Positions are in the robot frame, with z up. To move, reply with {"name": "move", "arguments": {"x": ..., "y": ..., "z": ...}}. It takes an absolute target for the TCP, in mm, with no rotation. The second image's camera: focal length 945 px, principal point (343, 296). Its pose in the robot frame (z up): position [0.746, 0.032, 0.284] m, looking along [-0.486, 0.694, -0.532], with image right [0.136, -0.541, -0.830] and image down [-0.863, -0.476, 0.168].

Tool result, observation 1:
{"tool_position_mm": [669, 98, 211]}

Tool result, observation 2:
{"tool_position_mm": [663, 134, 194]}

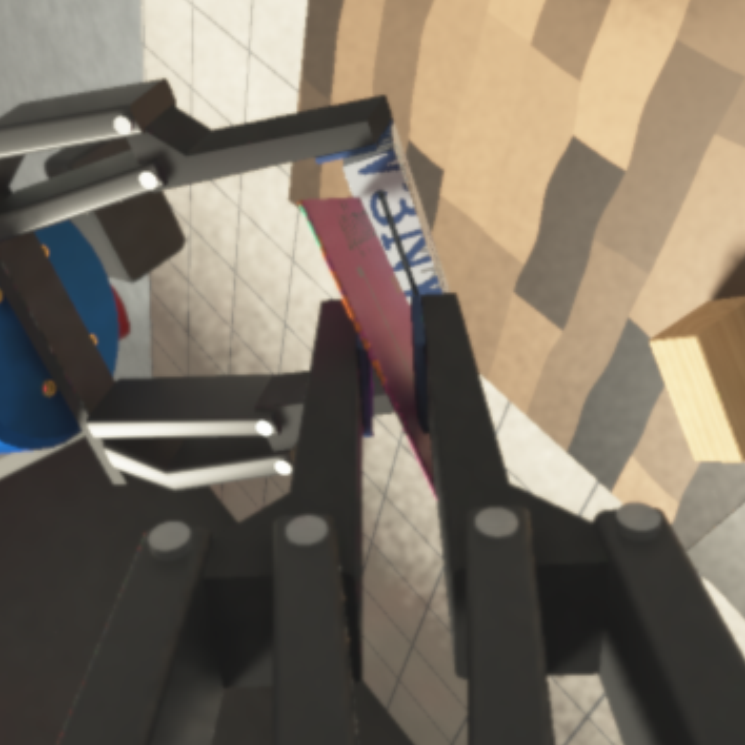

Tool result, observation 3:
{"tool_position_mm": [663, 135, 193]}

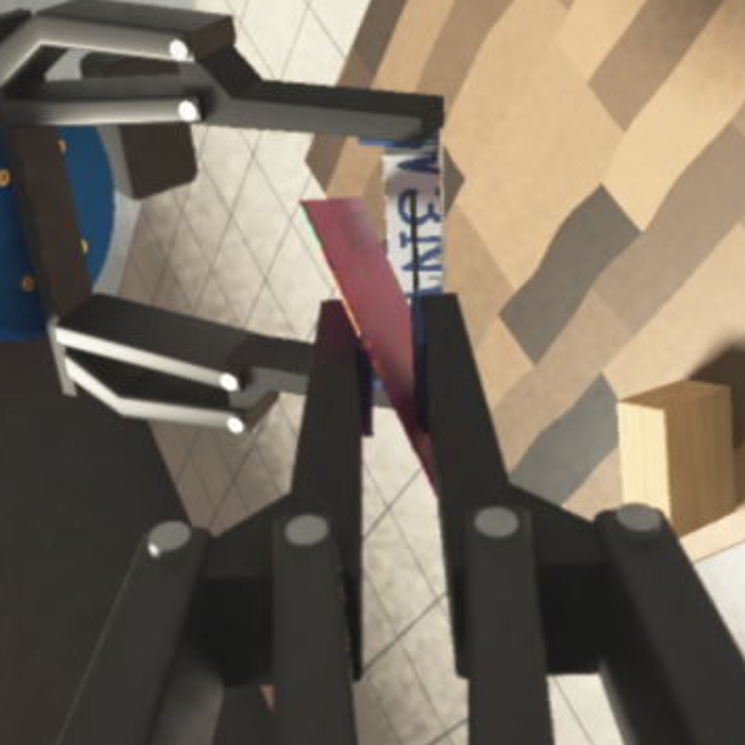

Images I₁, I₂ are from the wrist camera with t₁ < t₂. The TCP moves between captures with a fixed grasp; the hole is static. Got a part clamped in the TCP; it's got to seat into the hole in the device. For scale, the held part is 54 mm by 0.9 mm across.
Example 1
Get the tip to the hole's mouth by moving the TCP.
{"name": "move", "arguments": {"x": 661, "y": 141, "z": 185}}
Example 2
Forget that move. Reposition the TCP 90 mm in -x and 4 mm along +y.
{"name": "move", "arguments": {"x": 573, "y": 139, "z": 193}}
